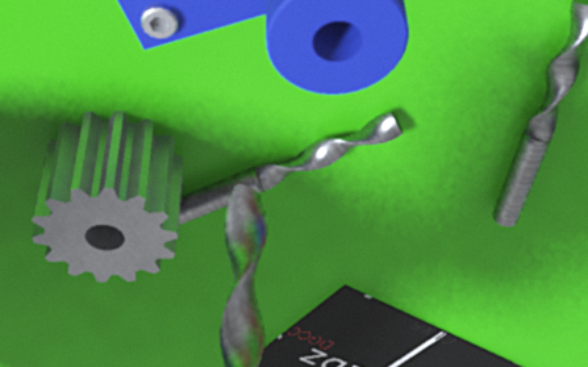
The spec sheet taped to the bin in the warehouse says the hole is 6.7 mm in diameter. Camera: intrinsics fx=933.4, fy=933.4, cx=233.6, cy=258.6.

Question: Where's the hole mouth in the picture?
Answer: [337, 41]
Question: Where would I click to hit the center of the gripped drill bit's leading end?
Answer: [247, 192]
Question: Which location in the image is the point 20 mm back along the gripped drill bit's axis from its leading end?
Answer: [242, 331]
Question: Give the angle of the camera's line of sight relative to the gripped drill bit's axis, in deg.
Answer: 67.4°
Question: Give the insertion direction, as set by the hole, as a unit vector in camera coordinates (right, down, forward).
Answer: [0.02, -0.77, 0.63]
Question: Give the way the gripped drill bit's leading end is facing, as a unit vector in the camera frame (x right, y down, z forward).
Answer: [0.04, -0.95, 0.32]
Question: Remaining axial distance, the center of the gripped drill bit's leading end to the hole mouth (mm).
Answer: 10 mm
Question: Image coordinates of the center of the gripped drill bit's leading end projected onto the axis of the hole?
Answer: [341, 91]
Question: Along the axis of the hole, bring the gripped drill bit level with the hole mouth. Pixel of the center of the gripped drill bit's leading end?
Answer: [248, 143]
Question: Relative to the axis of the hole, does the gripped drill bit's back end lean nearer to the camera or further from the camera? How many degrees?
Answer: Further, 20.7°
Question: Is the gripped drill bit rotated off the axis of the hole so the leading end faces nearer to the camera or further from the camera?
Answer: Nearer
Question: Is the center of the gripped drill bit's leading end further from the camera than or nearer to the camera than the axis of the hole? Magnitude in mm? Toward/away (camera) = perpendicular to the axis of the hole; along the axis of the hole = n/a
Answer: Further, 18 mm
